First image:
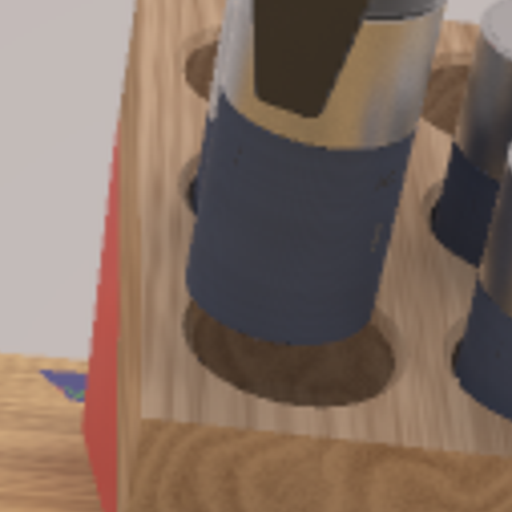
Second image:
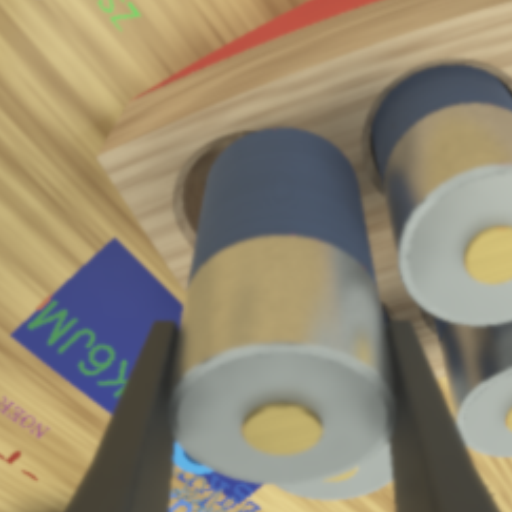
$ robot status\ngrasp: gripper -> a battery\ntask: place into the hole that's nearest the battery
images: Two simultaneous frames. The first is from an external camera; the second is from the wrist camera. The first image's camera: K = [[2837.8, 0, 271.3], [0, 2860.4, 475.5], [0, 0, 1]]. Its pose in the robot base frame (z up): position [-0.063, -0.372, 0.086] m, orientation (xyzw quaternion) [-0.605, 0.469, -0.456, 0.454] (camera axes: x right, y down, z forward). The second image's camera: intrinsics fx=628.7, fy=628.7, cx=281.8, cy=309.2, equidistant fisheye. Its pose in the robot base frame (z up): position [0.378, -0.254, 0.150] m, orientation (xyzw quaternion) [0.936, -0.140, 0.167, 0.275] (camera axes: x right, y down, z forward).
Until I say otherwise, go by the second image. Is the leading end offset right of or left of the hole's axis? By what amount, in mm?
right, 5.1 mm
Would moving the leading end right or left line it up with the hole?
left
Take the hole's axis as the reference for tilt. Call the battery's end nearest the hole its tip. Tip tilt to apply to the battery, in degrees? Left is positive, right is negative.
-2°
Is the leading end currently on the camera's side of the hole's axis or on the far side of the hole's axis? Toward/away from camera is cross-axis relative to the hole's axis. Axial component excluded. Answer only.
camera's side
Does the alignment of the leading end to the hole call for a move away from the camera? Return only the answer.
yes
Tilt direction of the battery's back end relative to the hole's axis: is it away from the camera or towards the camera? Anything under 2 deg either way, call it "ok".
ok
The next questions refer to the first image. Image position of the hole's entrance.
[295, 338]
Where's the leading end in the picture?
[279, 292]
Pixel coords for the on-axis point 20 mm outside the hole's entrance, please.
[315, 239]
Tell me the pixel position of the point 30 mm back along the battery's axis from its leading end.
[311, 139]
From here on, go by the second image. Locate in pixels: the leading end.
[282, 195]
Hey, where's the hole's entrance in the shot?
[258, 208]
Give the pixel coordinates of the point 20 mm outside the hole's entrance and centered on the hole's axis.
[252, 262]
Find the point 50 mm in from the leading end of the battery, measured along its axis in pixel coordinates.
[282, 369]
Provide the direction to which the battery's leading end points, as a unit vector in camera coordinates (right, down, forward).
[0.00, -0.67, 0.74]
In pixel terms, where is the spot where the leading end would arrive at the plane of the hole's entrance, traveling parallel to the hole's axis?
[282, 186]
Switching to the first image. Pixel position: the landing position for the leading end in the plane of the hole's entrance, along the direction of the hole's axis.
[275, 311]
